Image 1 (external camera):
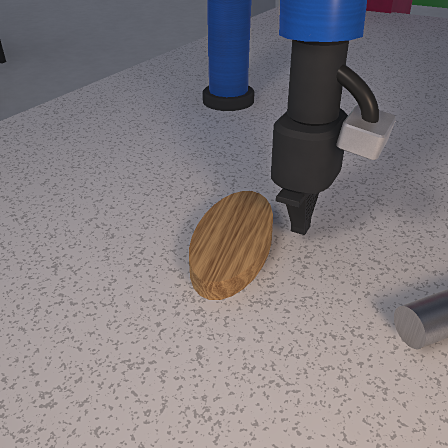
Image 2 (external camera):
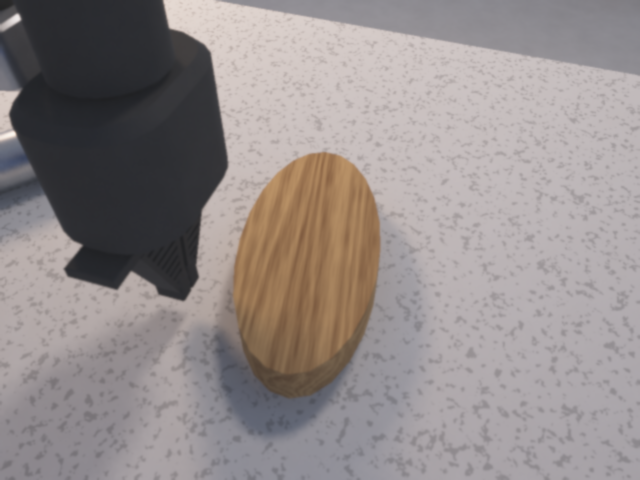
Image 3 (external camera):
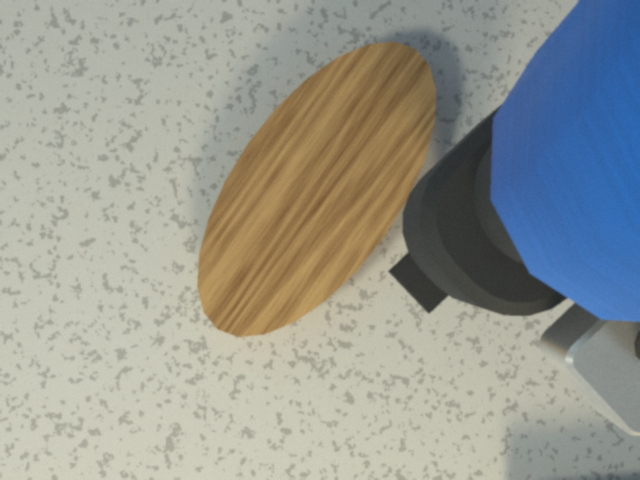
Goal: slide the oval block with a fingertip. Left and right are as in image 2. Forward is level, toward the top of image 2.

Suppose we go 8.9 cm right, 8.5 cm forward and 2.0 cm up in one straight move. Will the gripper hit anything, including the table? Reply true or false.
true
